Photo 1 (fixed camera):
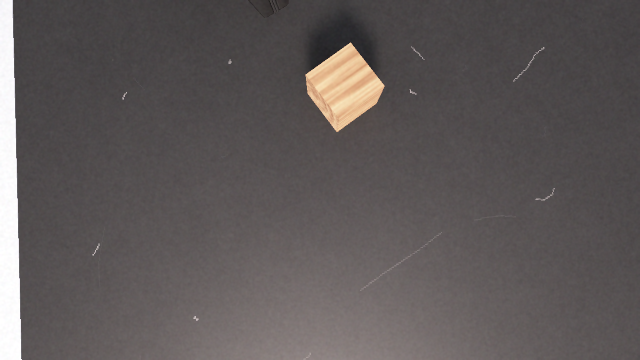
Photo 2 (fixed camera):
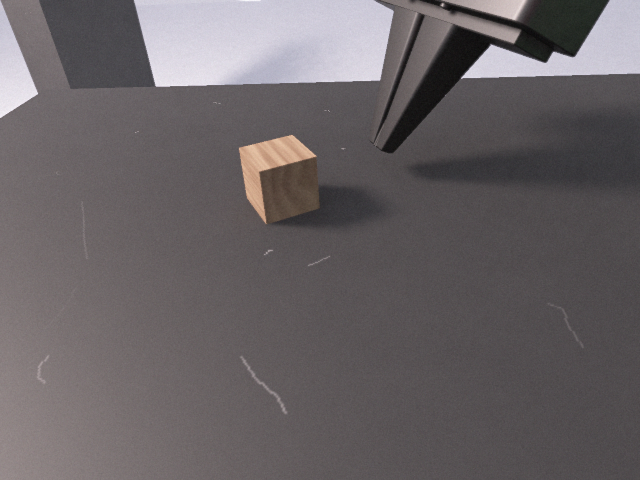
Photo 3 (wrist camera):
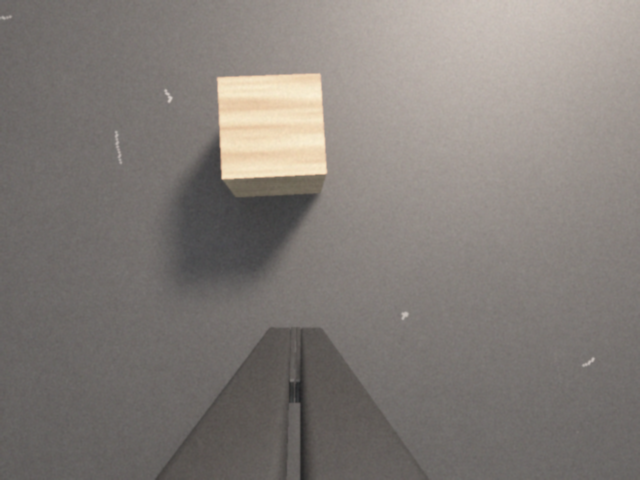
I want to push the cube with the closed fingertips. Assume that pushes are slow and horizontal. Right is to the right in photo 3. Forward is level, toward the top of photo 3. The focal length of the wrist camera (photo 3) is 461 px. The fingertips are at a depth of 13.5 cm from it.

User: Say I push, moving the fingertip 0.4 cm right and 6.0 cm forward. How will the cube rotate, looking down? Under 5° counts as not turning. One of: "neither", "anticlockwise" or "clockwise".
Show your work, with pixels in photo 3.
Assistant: The push goes from [295, 337] to [308, 138].
In photo 3, it goes mostly up.
The center of mass is at [274, 140].
The push's line passes right of the center of mass.
Pushing up, right of the center of mass, turns it counterclockwise.
Answer: anticlockwise

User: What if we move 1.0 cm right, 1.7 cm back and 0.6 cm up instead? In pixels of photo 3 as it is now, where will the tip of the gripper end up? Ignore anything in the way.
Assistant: [330, 402]

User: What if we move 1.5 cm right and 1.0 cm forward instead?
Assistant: [346, 302]

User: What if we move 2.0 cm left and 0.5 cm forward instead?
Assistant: [226, 321]
